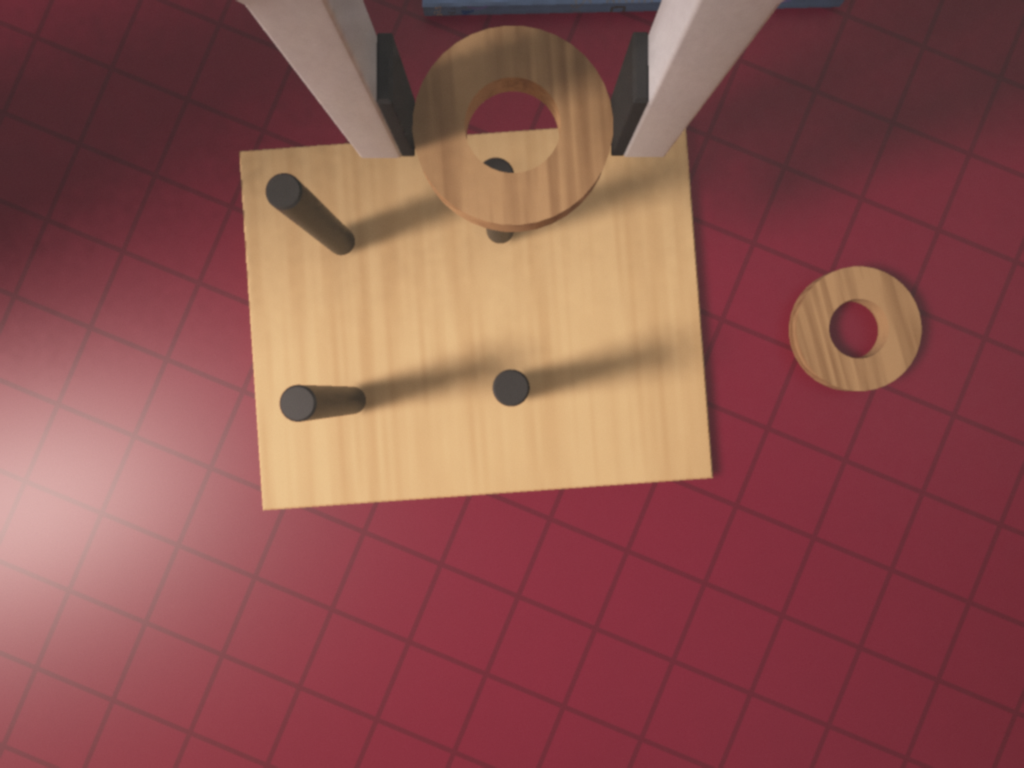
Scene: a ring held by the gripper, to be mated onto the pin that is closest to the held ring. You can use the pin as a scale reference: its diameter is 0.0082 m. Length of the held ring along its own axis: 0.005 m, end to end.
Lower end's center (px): (512, 137)
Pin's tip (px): (495, 175)
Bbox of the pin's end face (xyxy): [479, 158, 512, 191]
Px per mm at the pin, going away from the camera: 4.6
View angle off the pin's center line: 22 degrees
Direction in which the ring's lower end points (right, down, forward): [0.00, 0.01, 1.00]
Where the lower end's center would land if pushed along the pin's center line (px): (512, 171)
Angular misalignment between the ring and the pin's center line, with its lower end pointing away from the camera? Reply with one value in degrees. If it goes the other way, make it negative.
0
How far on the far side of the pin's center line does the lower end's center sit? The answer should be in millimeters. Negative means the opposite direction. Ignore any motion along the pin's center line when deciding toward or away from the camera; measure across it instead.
0.5
